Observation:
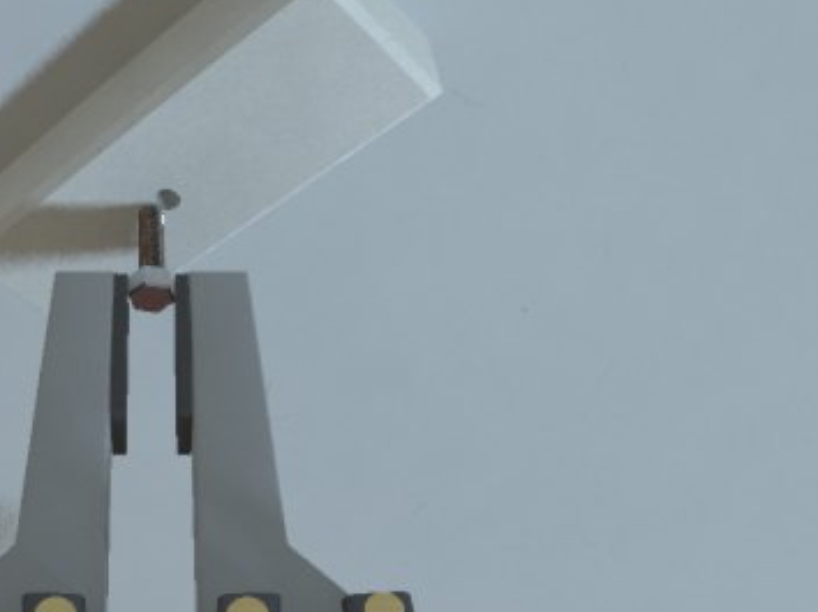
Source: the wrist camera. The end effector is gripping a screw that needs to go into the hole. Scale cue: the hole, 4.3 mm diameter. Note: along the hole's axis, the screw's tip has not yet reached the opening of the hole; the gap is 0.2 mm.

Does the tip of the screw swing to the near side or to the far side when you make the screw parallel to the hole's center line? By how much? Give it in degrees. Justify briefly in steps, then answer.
Tip at (151, 212)
10 mm back along its center line: (151, 257)
If it were straight, that would be at (148, 256)
The difference has a component of 0.0 px to the near side
At about 4.75 px/mm, that's 0.0 / 4.75 = 0.0 mm
Its tail end leans asin(0.0 / 10) = 0° that way
=> 0 degrees
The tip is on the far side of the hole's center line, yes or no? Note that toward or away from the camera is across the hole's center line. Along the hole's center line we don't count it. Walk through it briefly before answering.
Tip at (151, 212), hole at (166, 199)
Gap along the axis ≈ 0.2 mm
Pushed straight in, it lands at (151, 211)
Its miss has a component of 12.6 px to the far side
Scale that way ≈ 4.78 px/mm
Offset = 12.6 / 4.78 = 2.6 mm
=> yes
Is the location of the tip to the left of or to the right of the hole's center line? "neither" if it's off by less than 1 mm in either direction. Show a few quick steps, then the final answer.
Tip at (151, 212), hole at (166, 199)
Gap along the axis ≈ 0.2 mm
Pushed straight in, it lands at (151, 211)
Its miss has a component of 14.0 px left
Scale that way ≈ 6.4 px/mm
Offset = 14.0 / 6.4 = 2.2 mm
=> left
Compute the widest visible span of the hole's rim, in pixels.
27
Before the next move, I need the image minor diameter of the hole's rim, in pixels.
21
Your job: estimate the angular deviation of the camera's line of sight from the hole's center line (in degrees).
41
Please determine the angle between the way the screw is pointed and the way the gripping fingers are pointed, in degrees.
0
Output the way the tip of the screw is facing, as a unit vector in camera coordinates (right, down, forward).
[0.00, -0.71, 0.70]
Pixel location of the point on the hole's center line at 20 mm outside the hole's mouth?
(160, 293)
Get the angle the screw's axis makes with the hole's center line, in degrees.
3
